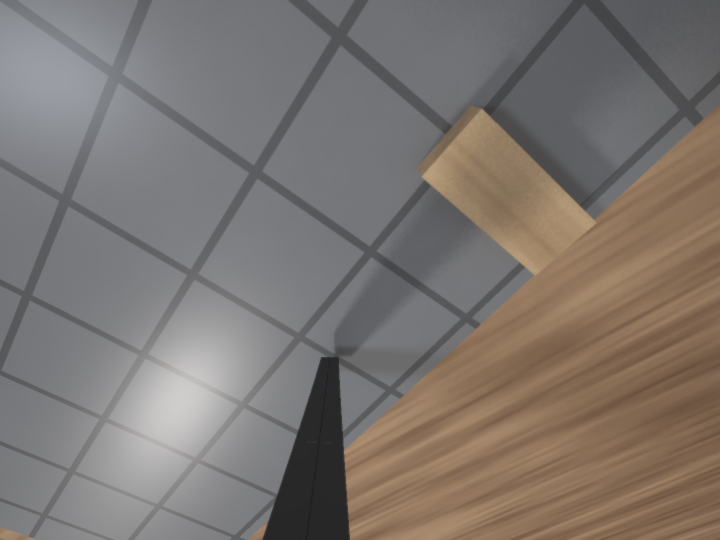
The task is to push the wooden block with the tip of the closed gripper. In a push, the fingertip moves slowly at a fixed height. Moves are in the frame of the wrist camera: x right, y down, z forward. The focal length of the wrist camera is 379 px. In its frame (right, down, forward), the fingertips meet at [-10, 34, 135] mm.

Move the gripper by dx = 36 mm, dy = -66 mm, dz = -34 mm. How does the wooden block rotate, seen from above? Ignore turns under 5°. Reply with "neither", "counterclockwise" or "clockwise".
clockwise
